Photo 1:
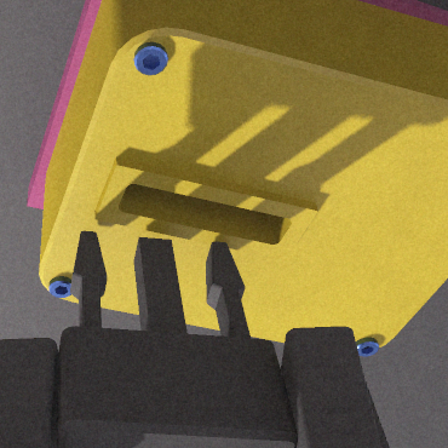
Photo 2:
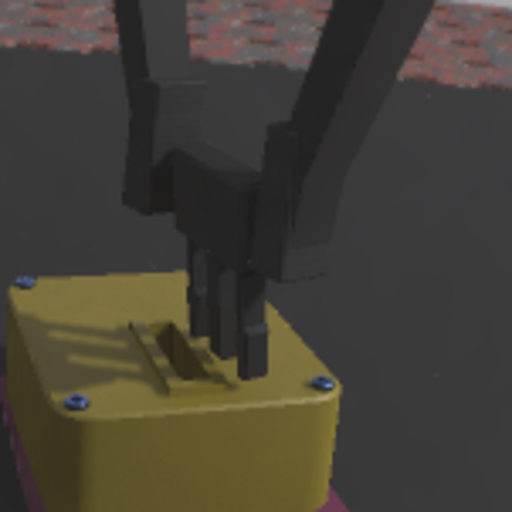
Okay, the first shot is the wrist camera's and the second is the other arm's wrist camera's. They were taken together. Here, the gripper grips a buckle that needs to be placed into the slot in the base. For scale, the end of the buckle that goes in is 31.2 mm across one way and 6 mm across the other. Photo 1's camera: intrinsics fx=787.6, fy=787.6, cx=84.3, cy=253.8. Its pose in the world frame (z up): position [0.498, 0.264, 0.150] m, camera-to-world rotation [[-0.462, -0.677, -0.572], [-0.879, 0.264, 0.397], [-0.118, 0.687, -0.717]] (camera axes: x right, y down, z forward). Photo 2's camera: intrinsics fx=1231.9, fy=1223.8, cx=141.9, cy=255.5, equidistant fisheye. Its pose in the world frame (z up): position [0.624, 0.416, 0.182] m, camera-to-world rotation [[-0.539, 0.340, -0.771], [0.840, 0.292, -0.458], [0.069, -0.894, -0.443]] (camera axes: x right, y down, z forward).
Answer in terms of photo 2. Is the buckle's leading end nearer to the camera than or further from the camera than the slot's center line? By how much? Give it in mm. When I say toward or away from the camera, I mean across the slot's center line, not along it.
3.6 mm nearer

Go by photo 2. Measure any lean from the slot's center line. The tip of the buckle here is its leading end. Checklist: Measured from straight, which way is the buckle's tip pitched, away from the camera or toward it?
The tip is pitched 2° away from the camera.

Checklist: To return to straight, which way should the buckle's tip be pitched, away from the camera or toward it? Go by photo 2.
The tip should be pitched 2° toward the camera.

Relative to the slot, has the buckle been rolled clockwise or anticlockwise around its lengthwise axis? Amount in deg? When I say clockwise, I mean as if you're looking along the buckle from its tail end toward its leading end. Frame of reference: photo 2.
9° anticlockwise

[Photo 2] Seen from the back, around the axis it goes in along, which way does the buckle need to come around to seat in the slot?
Clockwise

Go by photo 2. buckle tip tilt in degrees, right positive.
6

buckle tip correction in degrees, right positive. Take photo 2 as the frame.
-6

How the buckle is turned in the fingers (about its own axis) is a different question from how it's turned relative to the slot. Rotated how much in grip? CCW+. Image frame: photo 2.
-12°

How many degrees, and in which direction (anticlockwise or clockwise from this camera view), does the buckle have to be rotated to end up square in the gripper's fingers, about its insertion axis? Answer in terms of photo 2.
12°, anticlockwise
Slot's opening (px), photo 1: [205, 215]
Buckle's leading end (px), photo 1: [152, 248]
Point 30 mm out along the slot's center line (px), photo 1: [224, 344]
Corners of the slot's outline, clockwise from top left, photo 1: [128, 182], [294, 219], [277, 245], [116, 210]
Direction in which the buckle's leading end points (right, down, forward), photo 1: [-0.02, -0.64, 0.76]
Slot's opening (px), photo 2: [176, 349]
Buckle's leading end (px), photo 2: [227, 354]
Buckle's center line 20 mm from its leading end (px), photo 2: [224, 273]
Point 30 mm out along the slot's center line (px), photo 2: [183, 226]
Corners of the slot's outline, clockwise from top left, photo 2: [144, 323], [173, 321], [211, 378], [180, 380]
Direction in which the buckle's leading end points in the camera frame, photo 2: [0.06, 0.93, 0.36]
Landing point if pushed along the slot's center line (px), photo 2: [226, 359]
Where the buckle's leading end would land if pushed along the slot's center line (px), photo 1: [151, 244]

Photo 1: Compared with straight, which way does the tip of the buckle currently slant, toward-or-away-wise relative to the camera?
Away from the camera

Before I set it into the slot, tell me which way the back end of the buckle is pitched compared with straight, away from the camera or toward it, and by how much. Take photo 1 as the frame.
Toward the camera by 5°
